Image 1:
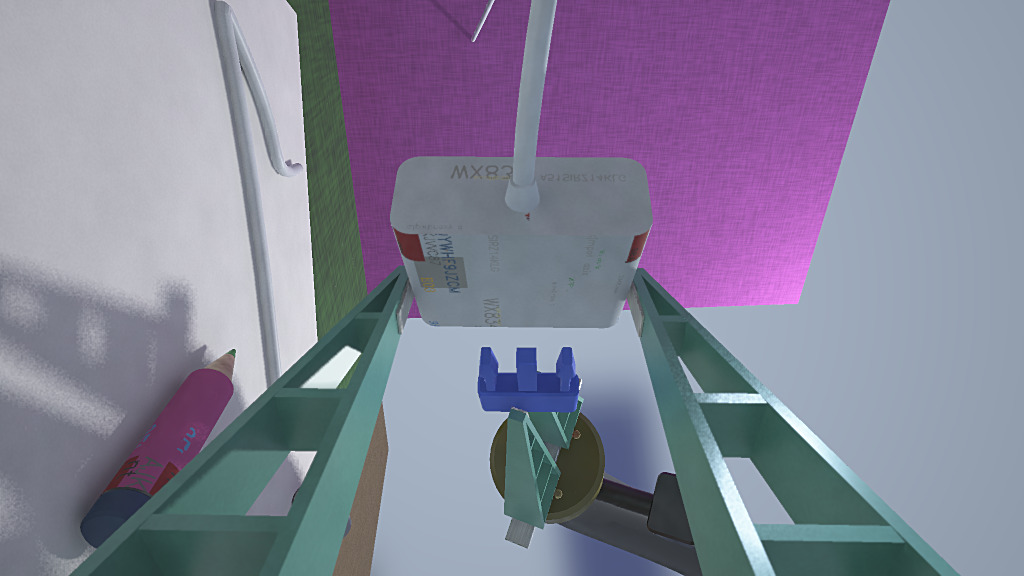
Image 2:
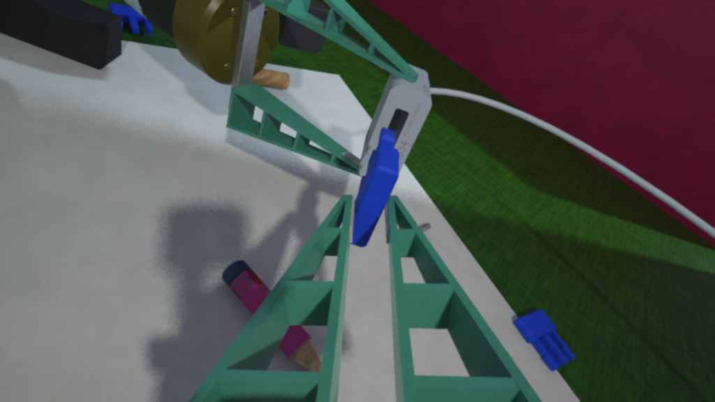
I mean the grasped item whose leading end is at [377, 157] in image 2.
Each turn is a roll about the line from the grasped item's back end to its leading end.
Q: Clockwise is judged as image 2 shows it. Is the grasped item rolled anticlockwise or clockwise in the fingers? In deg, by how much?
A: 19° clockwise
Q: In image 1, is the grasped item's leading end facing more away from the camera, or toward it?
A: Toward
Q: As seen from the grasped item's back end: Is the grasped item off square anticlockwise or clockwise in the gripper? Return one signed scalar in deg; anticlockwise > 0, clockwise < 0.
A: -19
